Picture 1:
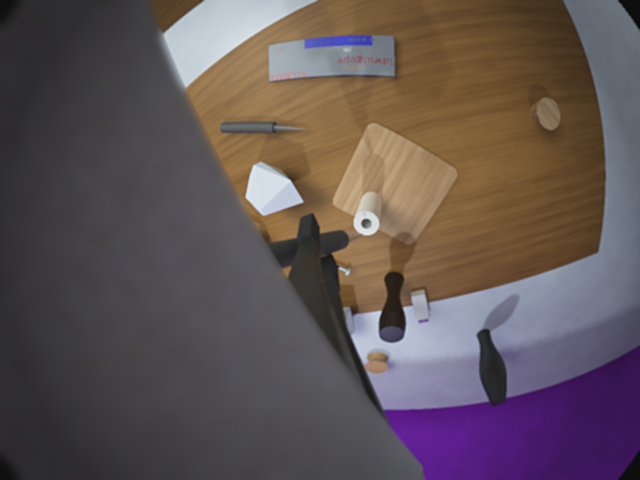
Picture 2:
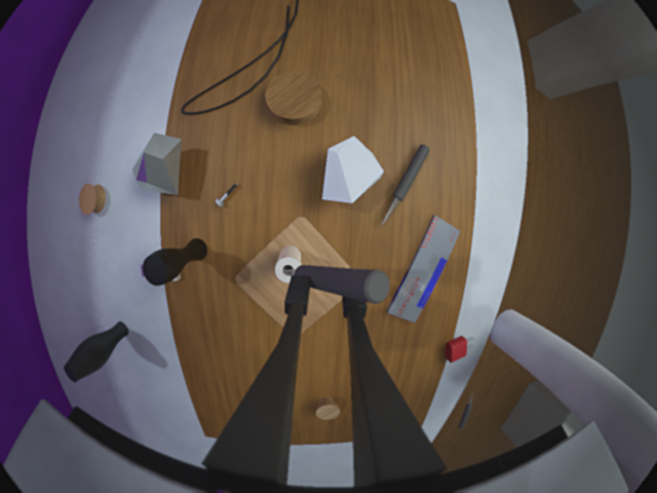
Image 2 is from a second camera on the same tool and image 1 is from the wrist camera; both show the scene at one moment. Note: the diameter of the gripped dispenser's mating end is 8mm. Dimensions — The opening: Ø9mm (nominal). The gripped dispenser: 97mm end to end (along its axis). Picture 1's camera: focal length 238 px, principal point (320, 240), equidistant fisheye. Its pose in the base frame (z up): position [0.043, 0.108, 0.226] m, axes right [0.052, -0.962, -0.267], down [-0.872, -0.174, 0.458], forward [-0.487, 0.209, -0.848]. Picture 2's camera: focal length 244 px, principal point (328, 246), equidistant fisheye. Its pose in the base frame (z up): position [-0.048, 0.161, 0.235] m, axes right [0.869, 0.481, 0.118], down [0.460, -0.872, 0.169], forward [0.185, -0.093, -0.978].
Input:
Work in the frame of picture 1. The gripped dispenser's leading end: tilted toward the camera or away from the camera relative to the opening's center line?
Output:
Away

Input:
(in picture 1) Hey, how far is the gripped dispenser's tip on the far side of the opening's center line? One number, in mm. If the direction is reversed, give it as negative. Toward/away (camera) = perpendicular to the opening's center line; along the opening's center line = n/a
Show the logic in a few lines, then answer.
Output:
Picture 1: leading end at (362, 234), opening at (366, 223)
Picture 2: leading end at (284, 271), opening at (288, 270)
Let g be the gap along the axis, d the offset away from picture 1's camera, and s the offset to the right in picture 1
s ≈ -1.2 mm
In picture 1 it looks 8.2 mm out along the axis: 0.41 g + 0.91 d + 0.01 s = 8.2
In picture 2 it looks 1.3 mm out along the axis: 0.27 g - 0.37 d + 0.89 s = 1.3
Solving: g = 13.1 mm, d = 3.1 mm
So: 3.1

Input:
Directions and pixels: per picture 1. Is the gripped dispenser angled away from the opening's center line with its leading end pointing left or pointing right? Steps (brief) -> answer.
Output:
Leading end at (362, 234)
50 mm back along its center line: (324, 243)
If it were straight, that would be at (351, 274)
The difference has a component of 33.7 px left
At about 1.82 px/mm, that's 33.7 / 1.82 = 18.5 mm
Its back end leans asin(18.5 / 50) = 22° that way, so its leading end points right
So: Right
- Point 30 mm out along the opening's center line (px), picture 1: (362, 241)
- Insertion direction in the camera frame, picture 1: [0.27, -0.46, 0.85]
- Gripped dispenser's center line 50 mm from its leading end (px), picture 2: (317, 277)
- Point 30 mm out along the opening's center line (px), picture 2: (286, 282)
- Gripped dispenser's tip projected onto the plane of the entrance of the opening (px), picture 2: (285, 267)
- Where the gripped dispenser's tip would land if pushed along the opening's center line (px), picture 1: (364, 226)

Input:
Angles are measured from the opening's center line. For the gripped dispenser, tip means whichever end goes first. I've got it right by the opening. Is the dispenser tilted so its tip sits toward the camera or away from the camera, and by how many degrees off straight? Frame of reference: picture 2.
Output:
Tip away from the camera, 16°

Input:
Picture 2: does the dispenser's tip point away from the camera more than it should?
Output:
yes
